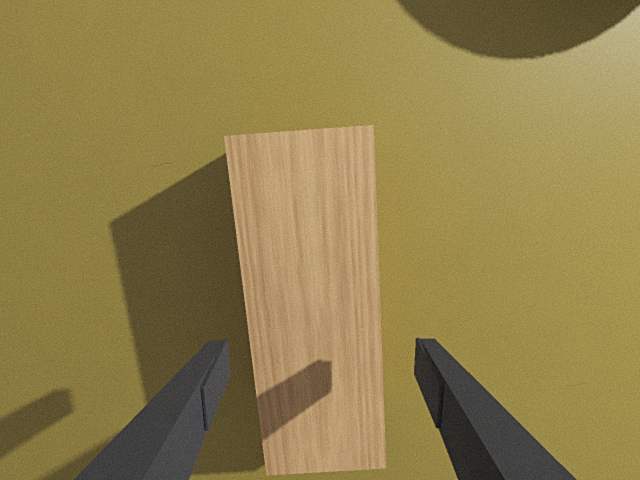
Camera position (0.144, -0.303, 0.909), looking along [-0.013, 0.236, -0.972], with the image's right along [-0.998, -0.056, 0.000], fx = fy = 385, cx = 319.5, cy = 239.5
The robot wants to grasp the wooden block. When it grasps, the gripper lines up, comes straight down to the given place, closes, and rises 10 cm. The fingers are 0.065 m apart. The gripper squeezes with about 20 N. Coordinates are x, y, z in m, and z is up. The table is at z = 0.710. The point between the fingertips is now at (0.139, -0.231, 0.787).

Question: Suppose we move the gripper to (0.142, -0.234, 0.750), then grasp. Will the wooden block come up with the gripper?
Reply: Yes.
